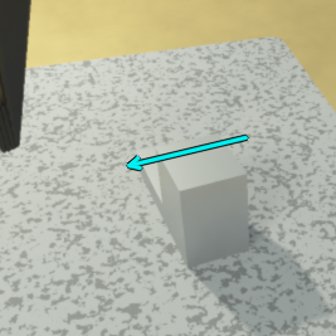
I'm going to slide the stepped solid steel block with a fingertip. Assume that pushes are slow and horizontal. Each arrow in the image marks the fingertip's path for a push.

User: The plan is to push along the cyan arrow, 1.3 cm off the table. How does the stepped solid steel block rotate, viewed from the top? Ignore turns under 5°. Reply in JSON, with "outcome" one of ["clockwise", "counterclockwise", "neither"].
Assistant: {"outcome": "counterclockwise"}
